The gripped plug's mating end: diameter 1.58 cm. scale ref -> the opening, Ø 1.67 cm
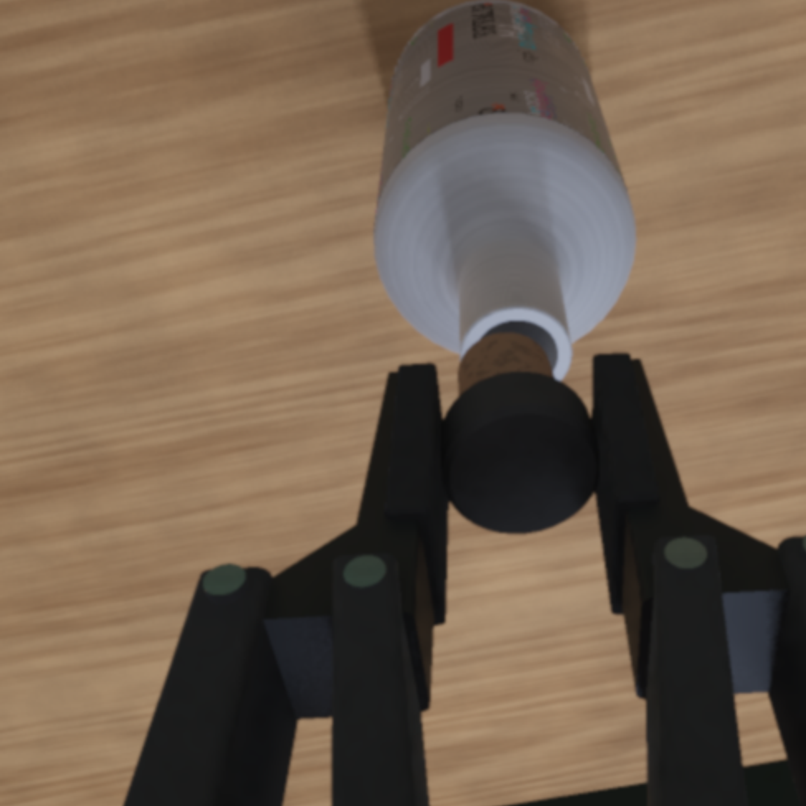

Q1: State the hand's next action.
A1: Tilt the gripped plug's back end 3° left and 4° away from the camera, pivoting on its tip. Shift the gripped plug 2.4 mm right and 19.8 mm away from the camera. Then push it straight in.

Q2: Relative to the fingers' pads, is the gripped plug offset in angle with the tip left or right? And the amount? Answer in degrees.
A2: 4° left

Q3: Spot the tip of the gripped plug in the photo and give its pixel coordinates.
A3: (504, 374)

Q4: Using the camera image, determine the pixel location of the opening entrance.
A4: (516, 356)

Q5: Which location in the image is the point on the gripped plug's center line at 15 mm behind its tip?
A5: (514, 425)

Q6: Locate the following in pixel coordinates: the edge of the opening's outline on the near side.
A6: (513, 320)

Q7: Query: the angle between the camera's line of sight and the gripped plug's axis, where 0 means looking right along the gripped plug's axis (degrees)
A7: 31

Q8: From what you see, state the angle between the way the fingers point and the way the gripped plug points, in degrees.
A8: 7

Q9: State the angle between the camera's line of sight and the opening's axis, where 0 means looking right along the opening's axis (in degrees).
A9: 34

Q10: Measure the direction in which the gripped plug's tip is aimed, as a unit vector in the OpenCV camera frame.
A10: [-0.12, -0.59, 0.80]

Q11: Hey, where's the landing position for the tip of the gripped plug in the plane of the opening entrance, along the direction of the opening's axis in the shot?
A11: (496, 267)

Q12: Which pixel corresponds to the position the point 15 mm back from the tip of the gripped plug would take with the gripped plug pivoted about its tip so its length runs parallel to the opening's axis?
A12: (508, 432)

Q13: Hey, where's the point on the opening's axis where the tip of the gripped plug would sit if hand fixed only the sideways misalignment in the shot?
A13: (527, 468)
